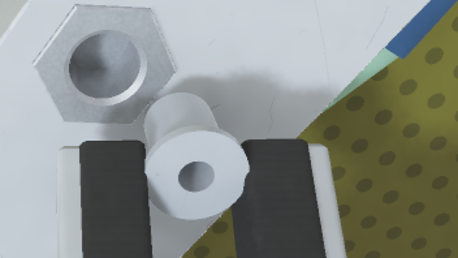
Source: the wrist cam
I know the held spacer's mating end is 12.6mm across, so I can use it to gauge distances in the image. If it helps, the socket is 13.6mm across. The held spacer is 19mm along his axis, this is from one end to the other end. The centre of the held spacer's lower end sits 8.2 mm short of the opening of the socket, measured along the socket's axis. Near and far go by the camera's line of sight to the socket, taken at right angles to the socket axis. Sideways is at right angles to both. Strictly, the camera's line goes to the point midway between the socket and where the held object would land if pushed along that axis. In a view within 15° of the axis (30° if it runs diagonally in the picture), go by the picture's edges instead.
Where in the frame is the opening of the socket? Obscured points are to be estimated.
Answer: (105, 69)
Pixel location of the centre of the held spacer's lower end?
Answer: (178, 123)
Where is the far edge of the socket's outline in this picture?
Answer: (117, 98)
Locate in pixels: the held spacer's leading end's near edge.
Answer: (167, 95)
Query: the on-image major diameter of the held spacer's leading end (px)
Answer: 70
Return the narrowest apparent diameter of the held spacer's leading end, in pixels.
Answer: 59
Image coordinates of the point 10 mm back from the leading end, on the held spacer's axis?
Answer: (187, 150)
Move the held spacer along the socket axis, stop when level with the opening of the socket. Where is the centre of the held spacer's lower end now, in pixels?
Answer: (168, 102)
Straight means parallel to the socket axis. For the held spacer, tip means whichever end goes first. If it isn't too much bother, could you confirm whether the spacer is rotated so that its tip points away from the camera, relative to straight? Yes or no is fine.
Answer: Yes
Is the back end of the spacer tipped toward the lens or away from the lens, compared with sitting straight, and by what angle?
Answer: Toward the lens, 2.9°
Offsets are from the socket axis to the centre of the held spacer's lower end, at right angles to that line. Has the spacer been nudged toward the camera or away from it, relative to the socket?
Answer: Away from it
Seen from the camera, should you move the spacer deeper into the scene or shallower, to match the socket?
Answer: Shallower
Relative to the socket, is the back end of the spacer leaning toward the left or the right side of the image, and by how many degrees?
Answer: Toward the left side, 3.1 degrees
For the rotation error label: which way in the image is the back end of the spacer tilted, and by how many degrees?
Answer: Left, 3.1°
